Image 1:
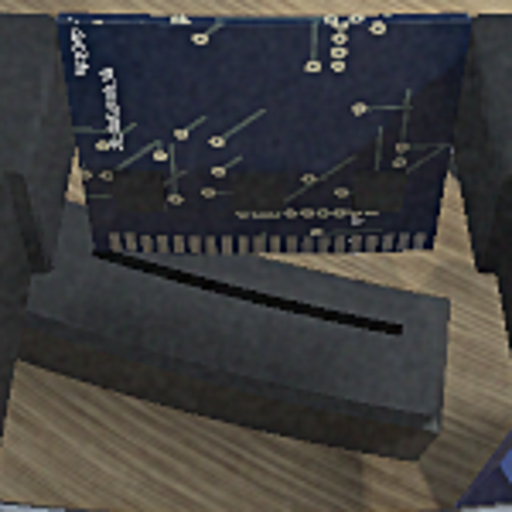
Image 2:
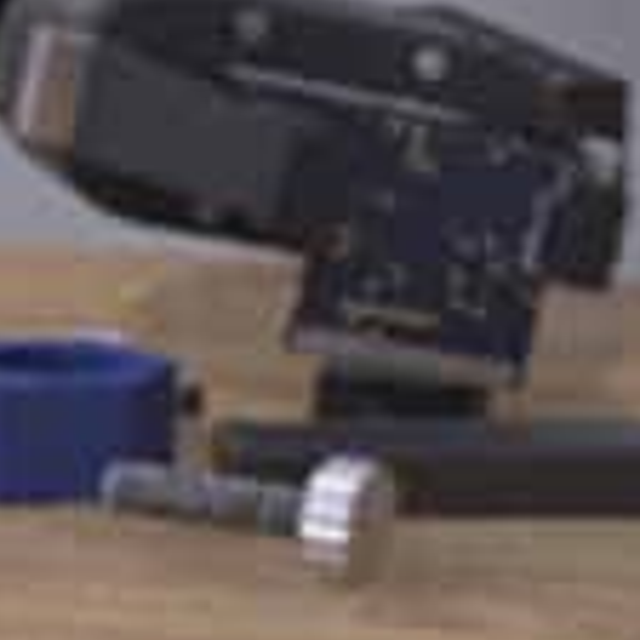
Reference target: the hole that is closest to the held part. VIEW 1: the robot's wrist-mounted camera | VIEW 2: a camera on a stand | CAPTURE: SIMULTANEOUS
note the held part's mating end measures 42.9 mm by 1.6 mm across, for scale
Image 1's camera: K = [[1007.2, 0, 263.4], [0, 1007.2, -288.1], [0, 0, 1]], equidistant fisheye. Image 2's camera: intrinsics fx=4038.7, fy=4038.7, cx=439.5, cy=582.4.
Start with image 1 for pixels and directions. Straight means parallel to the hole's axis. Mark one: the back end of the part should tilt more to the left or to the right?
right
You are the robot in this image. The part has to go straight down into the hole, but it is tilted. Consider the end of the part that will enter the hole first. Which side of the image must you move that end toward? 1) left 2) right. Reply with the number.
1
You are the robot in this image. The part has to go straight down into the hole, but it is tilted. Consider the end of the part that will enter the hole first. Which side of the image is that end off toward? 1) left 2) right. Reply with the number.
2
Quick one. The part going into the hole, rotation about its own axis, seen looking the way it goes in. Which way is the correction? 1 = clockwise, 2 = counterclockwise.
1
